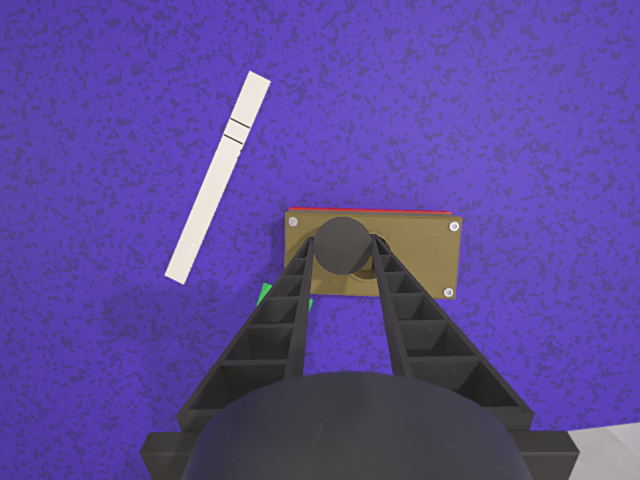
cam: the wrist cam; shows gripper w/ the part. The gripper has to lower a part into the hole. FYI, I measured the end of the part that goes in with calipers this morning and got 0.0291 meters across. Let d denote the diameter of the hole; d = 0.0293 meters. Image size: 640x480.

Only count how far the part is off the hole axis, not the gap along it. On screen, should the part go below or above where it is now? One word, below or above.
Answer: below
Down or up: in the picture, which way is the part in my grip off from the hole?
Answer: up
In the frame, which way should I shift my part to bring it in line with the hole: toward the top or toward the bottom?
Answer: bottom
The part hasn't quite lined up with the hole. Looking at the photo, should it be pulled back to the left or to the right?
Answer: It should be pulled back to the right.
